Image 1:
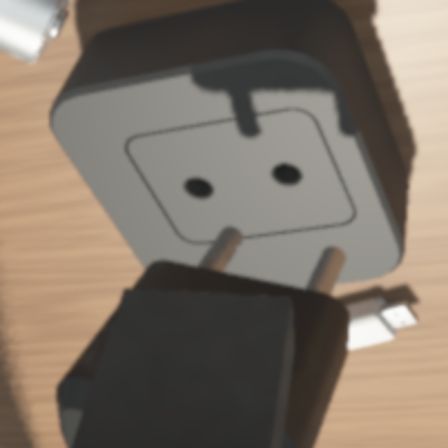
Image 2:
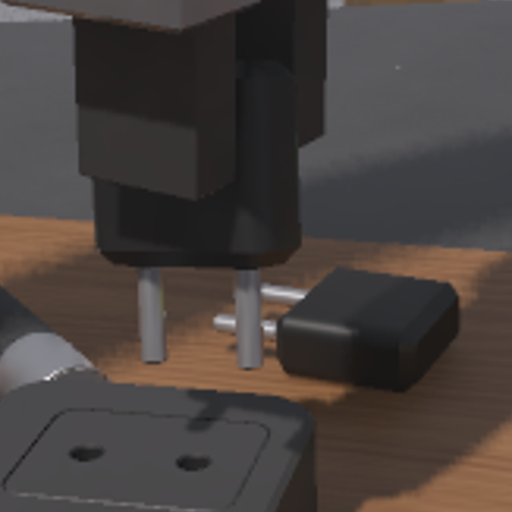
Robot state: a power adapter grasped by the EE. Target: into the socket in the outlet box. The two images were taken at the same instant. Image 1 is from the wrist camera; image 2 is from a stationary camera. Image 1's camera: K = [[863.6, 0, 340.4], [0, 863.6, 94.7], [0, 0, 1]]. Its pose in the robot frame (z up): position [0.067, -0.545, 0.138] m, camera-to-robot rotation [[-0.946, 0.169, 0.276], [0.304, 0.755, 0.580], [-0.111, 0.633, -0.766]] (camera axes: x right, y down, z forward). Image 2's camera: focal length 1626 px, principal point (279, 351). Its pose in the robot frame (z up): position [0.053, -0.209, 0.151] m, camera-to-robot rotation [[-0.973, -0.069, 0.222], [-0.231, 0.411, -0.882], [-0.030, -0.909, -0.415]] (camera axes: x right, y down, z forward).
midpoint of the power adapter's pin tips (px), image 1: (283, 244)
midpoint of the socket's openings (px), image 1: (242, 181)
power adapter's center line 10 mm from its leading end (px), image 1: (264, 278)
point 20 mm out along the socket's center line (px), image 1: (220, 260)
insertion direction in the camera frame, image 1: [0.11, -0.63, 0.77]
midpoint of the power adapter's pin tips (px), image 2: (202, 365)
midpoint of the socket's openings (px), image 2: (139, 457)
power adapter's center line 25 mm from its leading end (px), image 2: (195, 211)
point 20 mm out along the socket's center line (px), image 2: (131, 349)
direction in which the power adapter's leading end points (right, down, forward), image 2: [0.04, 0.99, 0.15]
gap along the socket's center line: 18.1 mm
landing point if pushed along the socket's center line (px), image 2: (207, 463)
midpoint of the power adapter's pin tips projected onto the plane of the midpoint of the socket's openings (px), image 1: (298, 173)
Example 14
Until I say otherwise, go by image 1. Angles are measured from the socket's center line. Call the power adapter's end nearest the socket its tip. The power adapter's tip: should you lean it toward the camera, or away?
toward
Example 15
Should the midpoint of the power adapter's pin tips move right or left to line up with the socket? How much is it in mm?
left, 10.3 mm
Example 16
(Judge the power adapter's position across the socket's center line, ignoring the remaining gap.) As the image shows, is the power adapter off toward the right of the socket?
Yes
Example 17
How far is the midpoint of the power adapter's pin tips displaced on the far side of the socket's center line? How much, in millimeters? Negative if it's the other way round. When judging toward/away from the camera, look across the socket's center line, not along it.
-6.0
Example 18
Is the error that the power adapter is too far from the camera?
No
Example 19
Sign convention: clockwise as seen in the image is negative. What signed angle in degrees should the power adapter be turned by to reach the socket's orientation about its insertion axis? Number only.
17.8
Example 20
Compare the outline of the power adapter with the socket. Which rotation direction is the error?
Clockwise
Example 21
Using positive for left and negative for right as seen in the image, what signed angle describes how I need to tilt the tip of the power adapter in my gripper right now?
11.4°
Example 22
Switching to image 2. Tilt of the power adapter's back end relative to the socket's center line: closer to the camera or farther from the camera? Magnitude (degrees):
farther, 16.2 degrees
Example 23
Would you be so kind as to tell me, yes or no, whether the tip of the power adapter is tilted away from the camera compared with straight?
No
